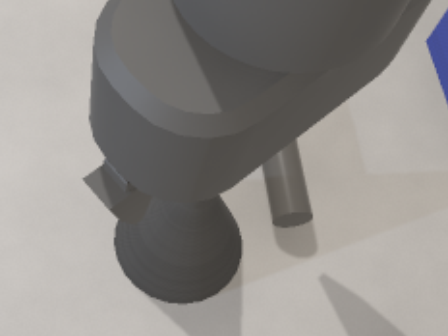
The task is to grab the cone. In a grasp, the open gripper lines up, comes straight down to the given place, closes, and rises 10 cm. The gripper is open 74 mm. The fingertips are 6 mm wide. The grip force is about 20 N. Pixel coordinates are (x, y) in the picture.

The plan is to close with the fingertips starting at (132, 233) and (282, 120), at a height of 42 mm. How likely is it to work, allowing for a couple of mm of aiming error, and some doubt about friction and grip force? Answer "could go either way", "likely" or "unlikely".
could go either way
